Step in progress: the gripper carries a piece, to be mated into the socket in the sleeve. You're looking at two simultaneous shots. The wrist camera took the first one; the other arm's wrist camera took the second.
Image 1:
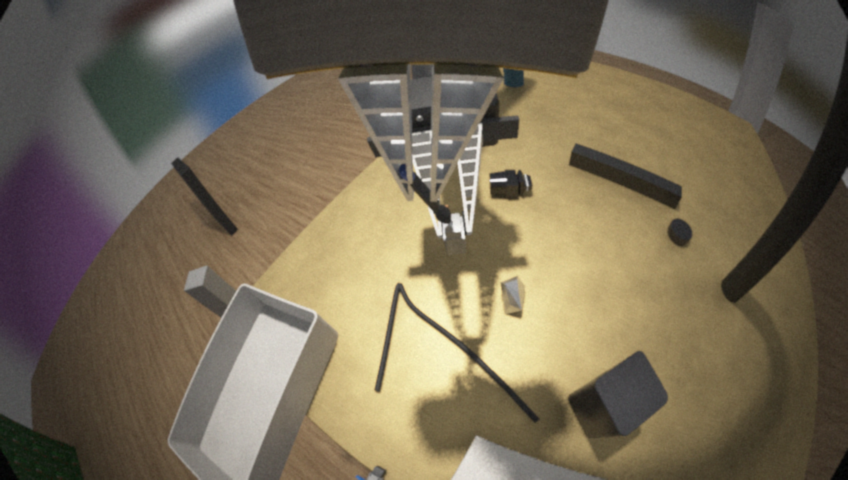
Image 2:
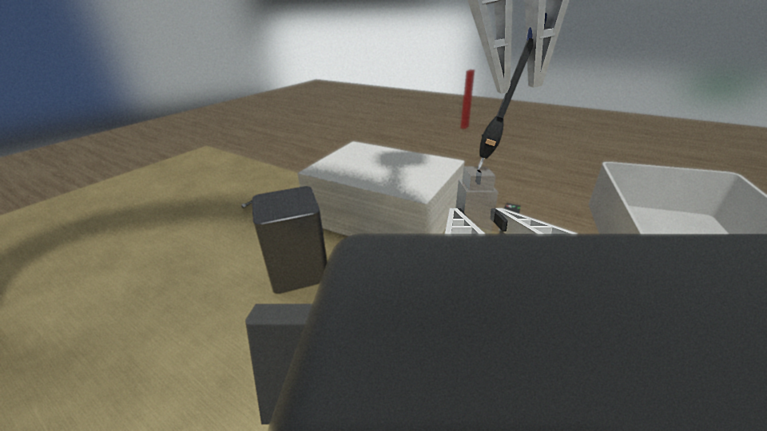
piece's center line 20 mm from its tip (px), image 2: (496, 124)
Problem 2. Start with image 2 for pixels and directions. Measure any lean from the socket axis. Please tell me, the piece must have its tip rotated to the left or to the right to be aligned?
To the right.
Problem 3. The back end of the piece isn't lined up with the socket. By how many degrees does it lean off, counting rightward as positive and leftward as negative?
+15°
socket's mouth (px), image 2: (479, 171)
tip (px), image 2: (478, 169)
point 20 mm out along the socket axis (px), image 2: (484, 124)
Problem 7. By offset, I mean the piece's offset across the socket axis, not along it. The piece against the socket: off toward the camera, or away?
away
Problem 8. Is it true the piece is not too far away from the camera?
No
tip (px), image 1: (452, 224)
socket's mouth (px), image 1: (452, 223)
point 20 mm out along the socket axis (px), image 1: (448, 204)
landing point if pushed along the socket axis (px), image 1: (452, 225)
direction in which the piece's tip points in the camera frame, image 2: [-0.28, 0.89, 0.37]
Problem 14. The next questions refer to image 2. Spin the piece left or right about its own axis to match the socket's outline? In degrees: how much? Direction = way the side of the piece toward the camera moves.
Hard to tell from this view: somewhere between 2 degrees right and 42 degrees right. A closer look or another angle would help.
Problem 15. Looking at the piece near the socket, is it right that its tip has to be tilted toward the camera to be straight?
No
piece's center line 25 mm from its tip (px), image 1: (435, 205)
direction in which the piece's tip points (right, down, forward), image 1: [0.45, 0.42, 0.79]
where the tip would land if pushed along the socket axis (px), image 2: (478, 169)
